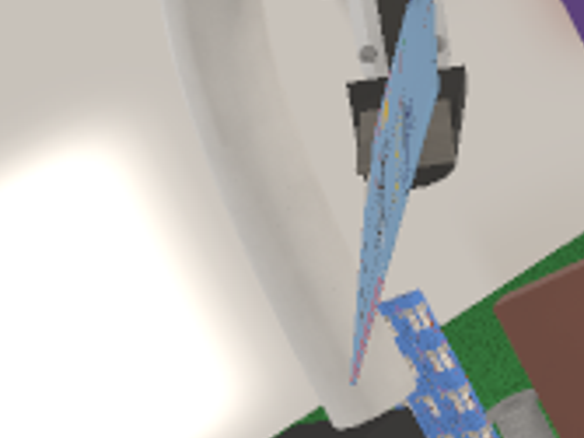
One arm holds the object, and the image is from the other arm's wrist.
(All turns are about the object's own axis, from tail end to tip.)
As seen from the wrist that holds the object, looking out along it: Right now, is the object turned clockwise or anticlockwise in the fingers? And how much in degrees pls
23° anticlockwise
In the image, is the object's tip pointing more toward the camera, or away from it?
toward
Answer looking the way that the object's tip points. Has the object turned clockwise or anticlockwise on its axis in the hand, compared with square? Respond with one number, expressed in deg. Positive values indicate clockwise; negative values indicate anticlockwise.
-23
